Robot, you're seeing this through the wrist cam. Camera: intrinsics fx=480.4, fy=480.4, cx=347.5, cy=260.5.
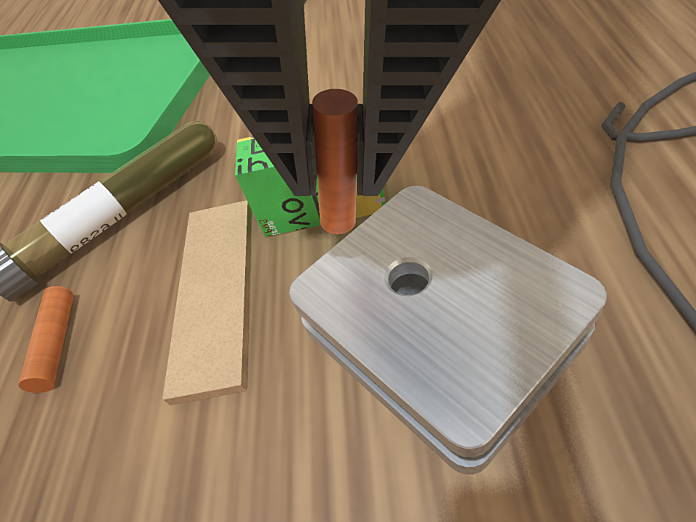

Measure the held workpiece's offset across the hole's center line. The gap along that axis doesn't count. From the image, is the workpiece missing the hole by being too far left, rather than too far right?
Yes

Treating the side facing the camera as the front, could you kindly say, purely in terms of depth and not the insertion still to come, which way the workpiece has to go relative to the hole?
Toward the front

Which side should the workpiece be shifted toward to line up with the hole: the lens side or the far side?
the lens side

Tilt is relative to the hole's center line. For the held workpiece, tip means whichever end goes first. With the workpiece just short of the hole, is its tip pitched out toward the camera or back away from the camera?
Back away from the camera

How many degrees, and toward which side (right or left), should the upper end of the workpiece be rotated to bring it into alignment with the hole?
10° to the left

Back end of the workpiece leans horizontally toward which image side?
Right

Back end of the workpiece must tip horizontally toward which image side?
Left
